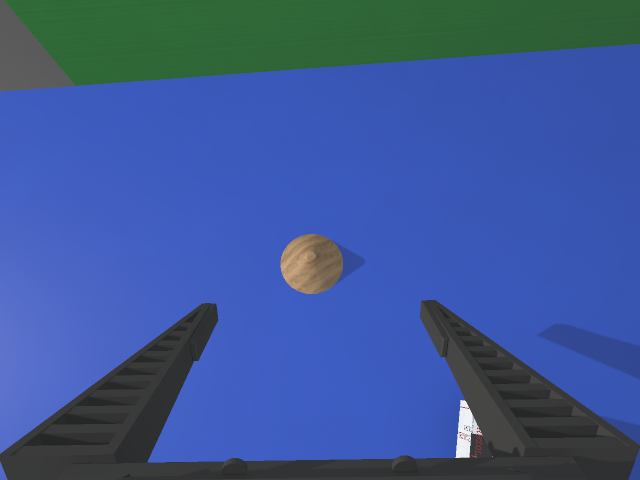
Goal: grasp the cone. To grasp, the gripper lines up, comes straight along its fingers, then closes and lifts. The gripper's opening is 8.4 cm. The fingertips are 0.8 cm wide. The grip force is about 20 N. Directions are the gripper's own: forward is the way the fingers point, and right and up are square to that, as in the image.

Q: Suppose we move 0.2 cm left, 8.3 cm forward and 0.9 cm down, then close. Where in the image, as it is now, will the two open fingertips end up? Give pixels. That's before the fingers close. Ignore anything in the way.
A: (249, 258) and (380, 256)

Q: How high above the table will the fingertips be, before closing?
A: 1.1 cm

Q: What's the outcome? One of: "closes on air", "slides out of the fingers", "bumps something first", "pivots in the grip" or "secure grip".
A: slides out of the fingers

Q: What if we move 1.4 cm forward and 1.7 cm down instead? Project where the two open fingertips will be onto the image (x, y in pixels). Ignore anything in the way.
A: (229, 328) and (409, 325)

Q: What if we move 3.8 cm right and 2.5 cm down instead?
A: (311, 360) and (503, 357)

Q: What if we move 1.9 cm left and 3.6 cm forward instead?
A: (198, 276) and (364, 273)

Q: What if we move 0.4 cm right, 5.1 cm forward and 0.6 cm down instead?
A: (249, 273) and (401, 271)

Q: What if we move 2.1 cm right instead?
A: (269, 310) and (471, 307)

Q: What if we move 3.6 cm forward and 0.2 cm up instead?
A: (235, 271) and (401, 269)

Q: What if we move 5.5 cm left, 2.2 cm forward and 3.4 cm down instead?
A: (127, 350) and (294, 348)
